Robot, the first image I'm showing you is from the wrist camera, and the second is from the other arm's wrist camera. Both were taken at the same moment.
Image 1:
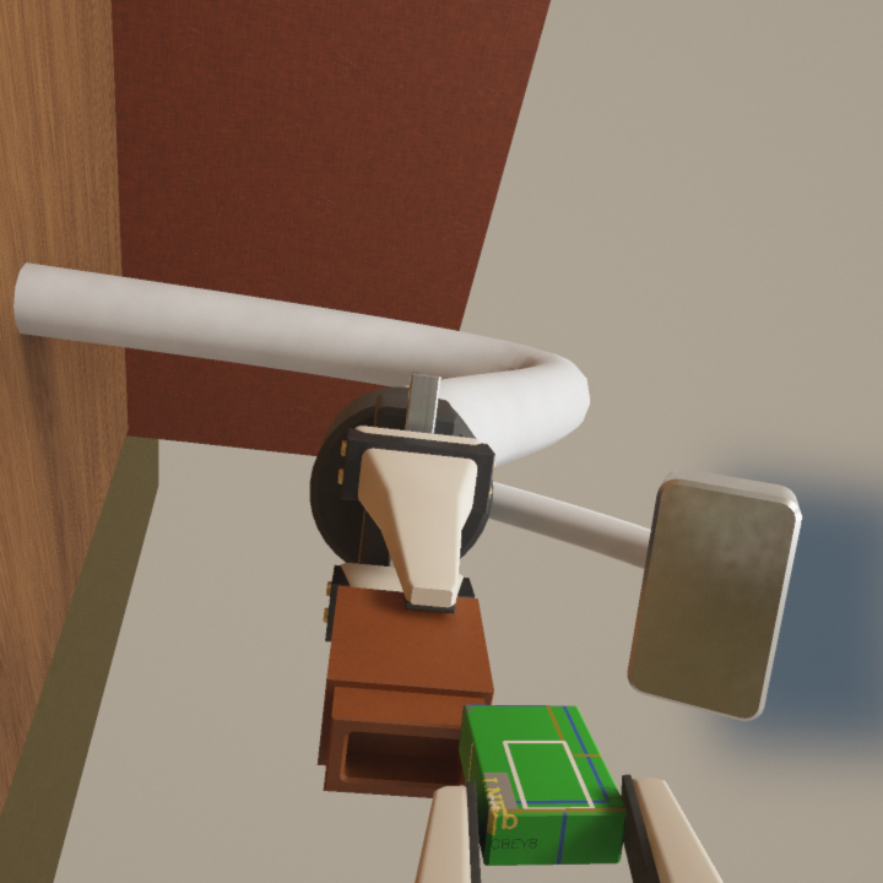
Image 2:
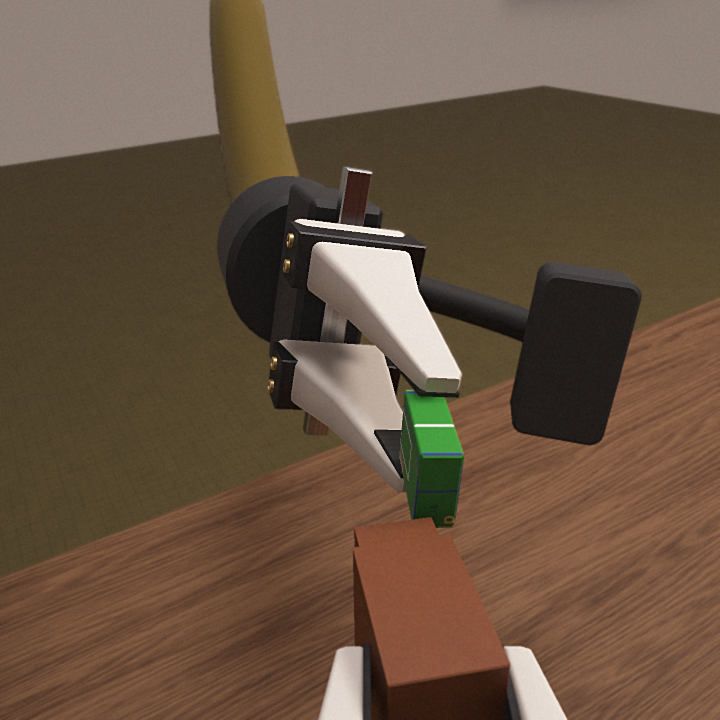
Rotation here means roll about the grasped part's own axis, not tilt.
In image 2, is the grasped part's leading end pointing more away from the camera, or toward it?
toward

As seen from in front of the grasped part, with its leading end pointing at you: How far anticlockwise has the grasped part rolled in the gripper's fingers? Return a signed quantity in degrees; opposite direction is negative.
7.8

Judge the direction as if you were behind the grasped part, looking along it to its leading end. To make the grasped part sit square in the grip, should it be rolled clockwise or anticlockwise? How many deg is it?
7.8 degrees anticlockwise

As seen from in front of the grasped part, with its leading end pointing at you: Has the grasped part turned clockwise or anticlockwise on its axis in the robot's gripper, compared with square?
anticlockwise

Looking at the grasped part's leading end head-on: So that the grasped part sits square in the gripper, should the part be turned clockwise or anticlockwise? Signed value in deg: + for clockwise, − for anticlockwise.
7.8
